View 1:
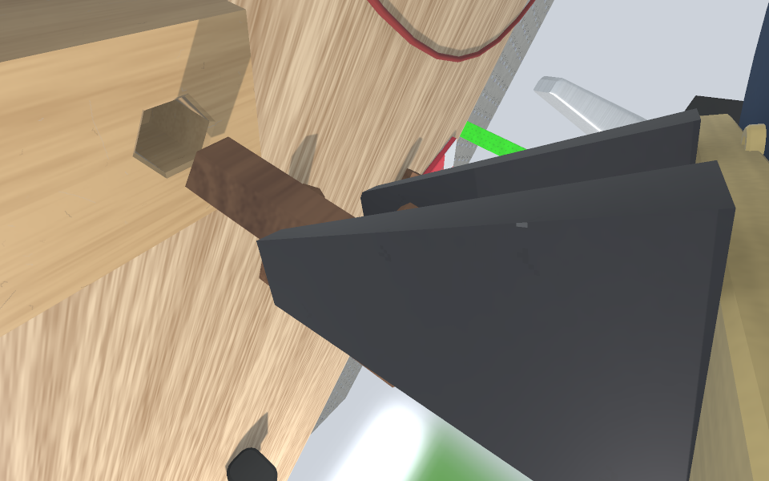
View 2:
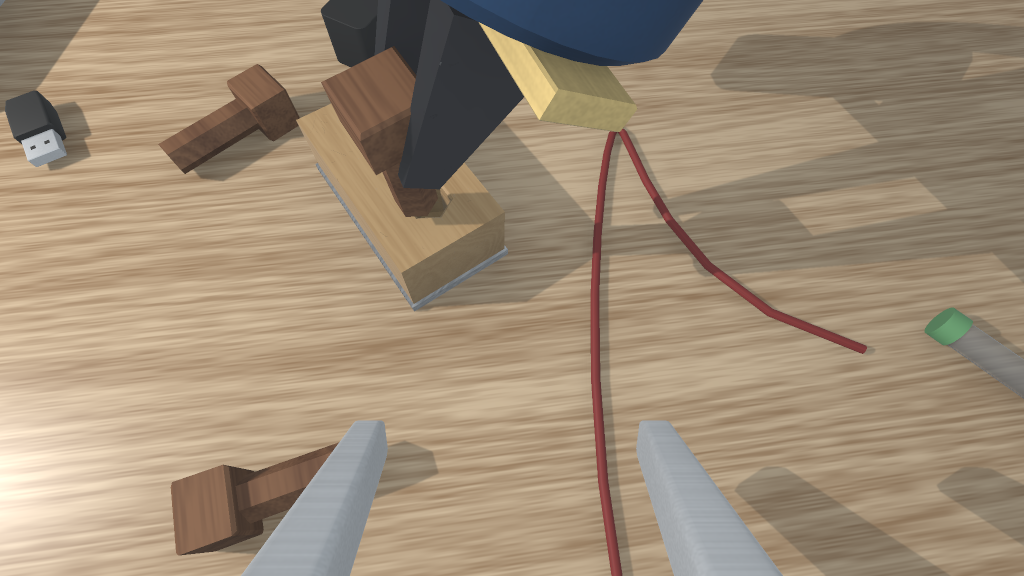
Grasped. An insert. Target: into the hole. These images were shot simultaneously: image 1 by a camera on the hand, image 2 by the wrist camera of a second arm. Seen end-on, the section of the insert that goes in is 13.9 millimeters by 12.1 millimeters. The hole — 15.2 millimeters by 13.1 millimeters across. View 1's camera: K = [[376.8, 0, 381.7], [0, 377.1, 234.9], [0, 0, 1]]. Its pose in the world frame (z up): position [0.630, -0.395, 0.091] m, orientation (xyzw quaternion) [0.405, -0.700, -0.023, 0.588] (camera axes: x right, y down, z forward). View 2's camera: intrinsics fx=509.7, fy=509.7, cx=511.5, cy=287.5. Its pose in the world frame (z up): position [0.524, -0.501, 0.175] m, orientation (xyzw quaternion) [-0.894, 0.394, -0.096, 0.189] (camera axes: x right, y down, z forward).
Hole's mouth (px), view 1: [177, 137]
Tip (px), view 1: [216, 169]
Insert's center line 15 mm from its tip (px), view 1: [275, 209]
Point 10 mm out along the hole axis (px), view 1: [213, 161]
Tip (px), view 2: [416, 199]
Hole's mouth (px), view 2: [428, 199]
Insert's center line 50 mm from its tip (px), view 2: [377, 91]
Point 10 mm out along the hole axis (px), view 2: [424, 182]
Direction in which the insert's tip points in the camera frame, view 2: [0.00, 0.34, 0.94]
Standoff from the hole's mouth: 6.8 mm
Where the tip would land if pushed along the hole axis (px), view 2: [419, 211]
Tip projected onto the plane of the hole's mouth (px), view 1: [193, 154]
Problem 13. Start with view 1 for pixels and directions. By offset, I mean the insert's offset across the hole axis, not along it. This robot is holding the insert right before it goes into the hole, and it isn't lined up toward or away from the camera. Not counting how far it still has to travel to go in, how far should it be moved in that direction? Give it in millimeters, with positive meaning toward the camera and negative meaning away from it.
+5.2 mm
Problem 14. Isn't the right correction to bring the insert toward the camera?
Yes
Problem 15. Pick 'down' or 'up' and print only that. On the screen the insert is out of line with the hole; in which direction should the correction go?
up
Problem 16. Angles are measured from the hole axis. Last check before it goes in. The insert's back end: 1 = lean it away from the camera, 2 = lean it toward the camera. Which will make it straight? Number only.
2
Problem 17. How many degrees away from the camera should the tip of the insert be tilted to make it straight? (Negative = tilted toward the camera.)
5°
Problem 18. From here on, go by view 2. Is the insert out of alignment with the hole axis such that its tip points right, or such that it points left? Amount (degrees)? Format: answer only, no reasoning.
Right, 3°
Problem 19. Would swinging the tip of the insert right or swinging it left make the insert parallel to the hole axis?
Left
